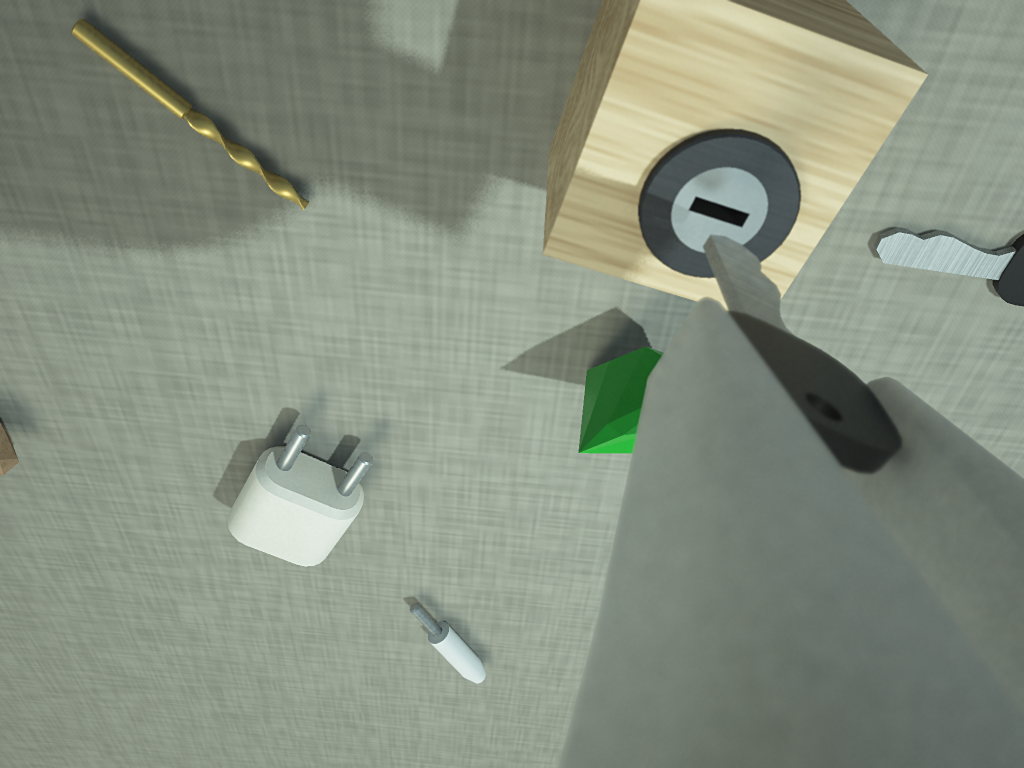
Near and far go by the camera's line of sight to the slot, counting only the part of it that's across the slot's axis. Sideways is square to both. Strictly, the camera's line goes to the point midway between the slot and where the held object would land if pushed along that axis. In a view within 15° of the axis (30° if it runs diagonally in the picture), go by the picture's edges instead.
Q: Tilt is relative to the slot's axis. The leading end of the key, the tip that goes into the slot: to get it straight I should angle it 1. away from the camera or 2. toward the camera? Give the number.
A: 2
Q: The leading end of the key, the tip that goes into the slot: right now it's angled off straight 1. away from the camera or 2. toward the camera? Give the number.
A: 1
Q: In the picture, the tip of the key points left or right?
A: left
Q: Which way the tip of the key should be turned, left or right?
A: It should be turned to the right.
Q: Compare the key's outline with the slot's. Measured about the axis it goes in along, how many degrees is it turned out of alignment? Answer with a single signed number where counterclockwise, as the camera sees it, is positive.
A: -7 degrees
